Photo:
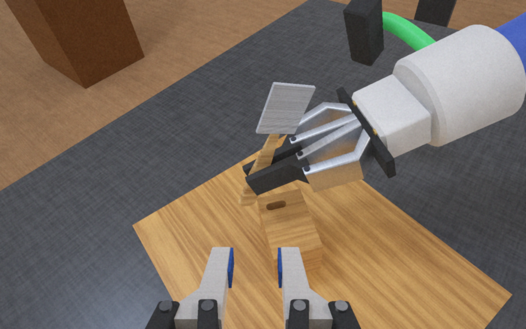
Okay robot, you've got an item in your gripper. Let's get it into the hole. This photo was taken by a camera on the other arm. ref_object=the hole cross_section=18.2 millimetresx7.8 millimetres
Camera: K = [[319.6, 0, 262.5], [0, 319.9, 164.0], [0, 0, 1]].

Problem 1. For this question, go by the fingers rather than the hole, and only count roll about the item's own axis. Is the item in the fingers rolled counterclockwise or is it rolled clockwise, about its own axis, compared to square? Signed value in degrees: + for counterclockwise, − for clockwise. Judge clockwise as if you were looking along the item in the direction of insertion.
6
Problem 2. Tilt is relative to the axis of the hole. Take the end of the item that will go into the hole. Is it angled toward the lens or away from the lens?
Toward the lens
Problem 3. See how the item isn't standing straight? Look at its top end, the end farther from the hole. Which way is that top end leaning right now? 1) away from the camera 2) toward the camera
1
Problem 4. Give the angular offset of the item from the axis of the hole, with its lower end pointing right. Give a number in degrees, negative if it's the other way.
-21
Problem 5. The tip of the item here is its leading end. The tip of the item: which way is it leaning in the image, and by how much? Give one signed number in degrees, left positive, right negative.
21°
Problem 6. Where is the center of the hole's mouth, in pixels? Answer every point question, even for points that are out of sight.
(276, 205)
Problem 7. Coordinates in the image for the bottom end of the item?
(245, 204)
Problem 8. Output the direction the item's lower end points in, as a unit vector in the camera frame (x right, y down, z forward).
[-0.29, 0.70, 0.66]
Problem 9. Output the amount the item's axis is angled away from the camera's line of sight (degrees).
41°
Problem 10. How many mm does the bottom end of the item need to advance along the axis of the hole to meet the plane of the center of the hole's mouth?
4.6 mm
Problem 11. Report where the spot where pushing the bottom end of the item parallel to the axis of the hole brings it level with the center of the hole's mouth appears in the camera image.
(246, 207)
